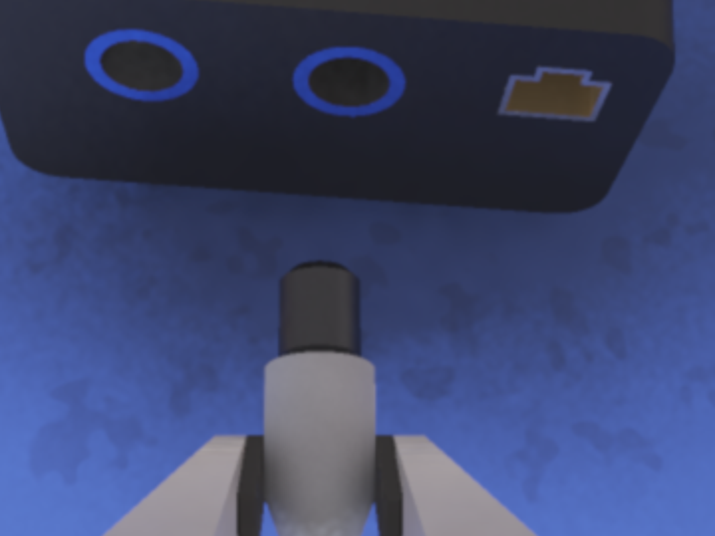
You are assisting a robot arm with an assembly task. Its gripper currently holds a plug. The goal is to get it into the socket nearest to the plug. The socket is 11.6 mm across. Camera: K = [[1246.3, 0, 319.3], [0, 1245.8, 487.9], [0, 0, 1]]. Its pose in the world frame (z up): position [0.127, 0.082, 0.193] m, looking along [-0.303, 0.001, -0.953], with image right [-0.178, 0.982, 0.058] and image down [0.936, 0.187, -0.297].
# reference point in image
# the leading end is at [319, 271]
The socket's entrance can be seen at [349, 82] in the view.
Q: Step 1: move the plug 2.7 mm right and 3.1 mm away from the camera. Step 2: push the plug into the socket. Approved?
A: Not yet. That move goes the wrong way. Swing the plug's tail end 3° left and 5° toward the camera, pivoting on its leading end. Shift the plug 2.7 mm right and 3.1 mm toward the camera. Then push it straight in.
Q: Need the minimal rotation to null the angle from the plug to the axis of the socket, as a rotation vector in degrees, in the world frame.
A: [1, -4, -3]
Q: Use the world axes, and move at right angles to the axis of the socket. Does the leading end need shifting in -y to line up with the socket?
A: No
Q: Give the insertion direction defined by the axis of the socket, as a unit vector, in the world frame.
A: [-0.99, -0.13, 0.00]
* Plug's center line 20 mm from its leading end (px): [319, 413]
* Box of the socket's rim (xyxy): [307, 56, 390, 107]
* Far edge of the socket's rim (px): [347, 107]
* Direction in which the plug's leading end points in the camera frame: [0.00, -0.97, 0.22]
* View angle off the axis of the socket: 54°
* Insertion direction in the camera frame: [0.05, -0.95, 0.30]
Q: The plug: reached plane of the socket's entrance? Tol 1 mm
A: No
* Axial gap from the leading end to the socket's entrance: 28.0 mm
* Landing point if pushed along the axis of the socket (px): [329, 94]
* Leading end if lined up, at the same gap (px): [340, 262]
